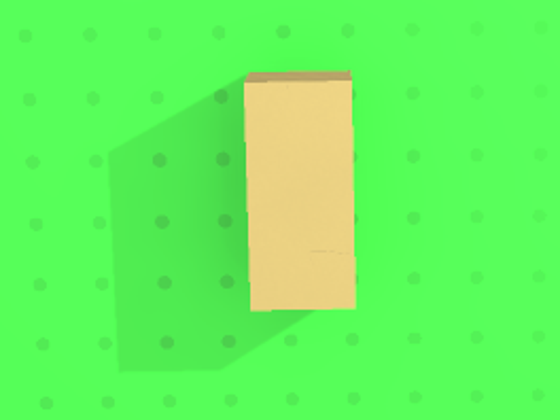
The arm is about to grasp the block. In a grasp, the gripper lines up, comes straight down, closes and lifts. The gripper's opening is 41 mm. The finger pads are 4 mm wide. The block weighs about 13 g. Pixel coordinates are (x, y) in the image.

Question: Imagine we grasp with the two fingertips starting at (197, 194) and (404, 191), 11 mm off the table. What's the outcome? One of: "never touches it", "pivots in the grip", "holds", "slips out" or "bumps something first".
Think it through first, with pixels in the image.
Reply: Way in: clear.
The fingers overlap it by 5 mm from their tips.
Width at the pads: 20 mm
Once gripped, the pads press on it head-on.
Weight: about 13 g
Center of mass: (301, 188), 0 mm horizontally from the middle of where it's gripped
The pads can hold that.
Answer: holds
